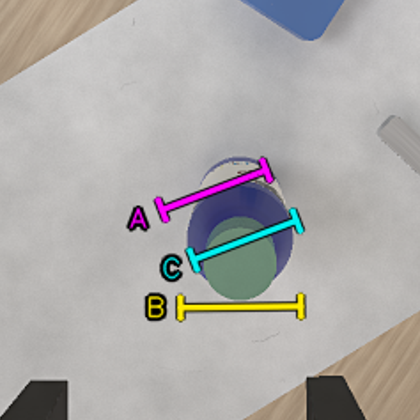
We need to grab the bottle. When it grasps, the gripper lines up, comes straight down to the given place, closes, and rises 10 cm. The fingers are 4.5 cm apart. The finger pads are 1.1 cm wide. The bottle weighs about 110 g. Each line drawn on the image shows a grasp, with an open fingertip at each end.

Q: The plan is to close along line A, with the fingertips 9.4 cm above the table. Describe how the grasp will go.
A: The fingers miss it, and close on air.
